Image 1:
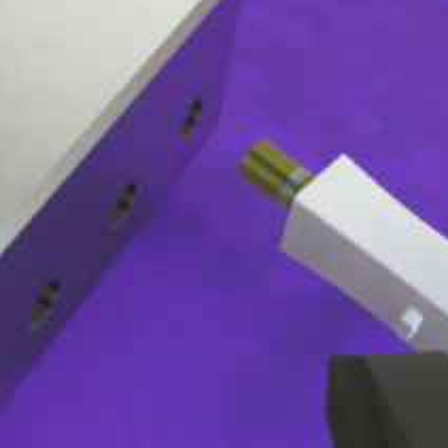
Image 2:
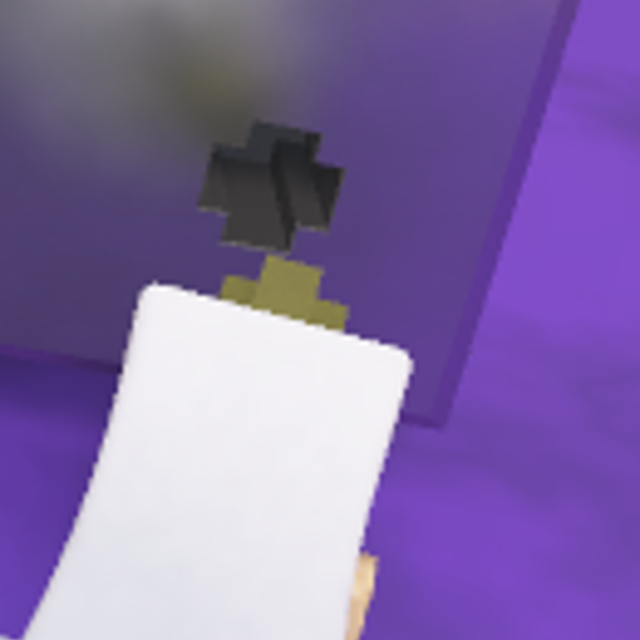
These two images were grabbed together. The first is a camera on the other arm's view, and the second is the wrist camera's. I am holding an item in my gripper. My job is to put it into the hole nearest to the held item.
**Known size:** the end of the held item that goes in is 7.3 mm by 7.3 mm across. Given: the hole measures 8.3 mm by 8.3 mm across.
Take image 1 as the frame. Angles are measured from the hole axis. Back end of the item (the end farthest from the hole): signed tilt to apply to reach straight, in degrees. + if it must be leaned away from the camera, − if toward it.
7°
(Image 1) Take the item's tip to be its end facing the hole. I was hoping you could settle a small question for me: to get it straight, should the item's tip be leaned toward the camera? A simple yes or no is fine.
Yes
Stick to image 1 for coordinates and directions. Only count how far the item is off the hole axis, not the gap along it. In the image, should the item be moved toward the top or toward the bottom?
Top
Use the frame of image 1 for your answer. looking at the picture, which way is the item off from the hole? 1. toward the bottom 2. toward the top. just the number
1
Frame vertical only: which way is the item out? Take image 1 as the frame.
Toward the bottom
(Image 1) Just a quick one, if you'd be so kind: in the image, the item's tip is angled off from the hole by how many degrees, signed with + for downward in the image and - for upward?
-11°
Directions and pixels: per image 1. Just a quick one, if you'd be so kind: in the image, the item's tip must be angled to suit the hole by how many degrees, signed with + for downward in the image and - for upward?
+11°
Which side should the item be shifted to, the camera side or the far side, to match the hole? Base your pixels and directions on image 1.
The camera side, 2 mm.
